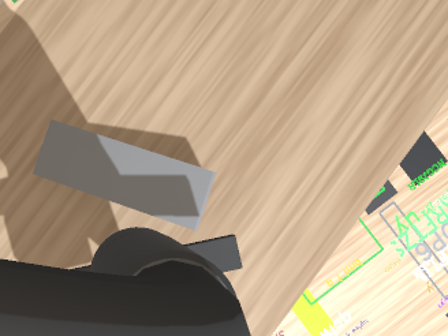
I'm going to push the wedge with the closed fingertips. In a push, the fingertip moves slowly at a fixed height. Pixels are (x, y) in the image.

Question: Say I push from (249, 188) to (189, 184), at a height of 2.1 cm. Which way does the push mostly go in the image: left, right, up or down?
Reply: left

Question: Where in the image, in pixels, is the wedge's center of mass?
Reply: (142, 180)

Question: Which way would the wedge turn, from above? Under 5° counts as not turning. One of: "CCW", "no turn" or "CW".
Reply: no turn
